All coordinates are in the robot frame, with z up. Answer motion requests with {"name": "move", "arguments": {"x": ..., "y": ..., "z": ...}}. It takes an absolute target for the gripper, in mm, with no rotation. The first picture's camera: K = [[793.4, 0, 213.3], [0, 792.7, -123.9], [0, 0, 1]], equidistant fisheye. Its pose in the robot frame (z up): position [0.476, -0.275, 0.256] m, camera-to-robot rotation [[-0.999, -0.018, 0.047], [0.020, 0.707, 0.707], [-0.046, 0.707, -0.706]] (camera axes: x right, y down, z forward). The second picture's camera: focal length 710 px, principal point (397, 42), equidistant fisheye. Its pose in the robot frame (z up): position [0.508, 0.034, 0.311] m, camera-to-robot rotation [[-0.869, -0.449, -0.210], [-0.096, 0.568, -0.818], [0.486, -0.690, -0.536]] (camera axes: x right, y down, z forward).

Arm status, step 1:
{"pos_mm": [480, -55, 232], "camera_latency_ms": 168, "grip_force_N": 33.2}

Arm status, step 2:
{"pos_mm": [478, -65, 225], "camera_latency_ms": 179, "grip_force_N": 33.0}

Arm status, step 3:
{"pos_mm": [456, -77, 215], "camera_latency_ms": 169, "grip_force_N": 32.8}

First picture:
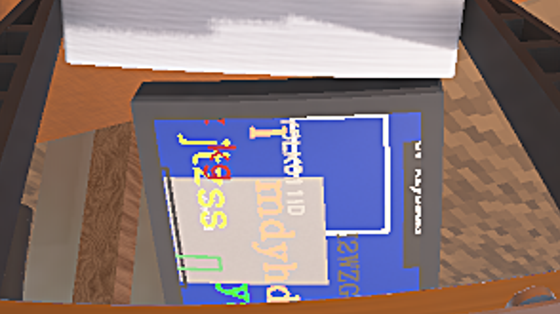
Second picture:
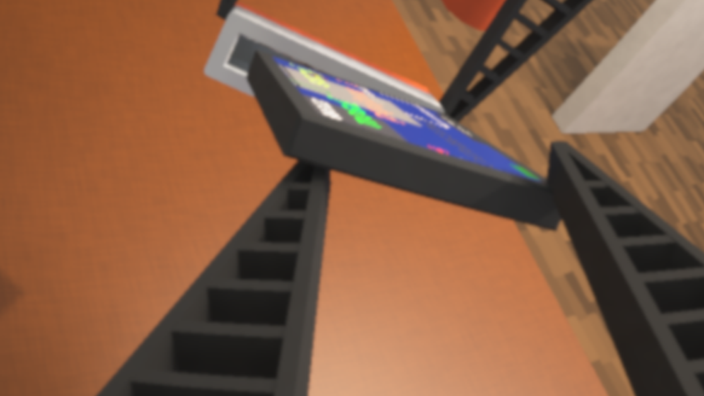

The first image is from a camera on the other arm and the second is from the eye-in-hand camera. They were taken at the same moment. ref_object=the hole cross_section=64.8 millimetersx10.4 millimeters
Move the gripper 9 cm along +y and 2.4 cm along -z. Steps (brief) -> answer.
Now at [456, -77, 215]
Move by [0, 90, -24]
x: 456 + 0 = 456
y: -77 + 90 = 13
z: 215 - 24 = 191
Final answer: {"name": "move", "arguments": {"x": 456, "y": 13, "z": 191}}
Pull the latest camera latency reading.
169 ms
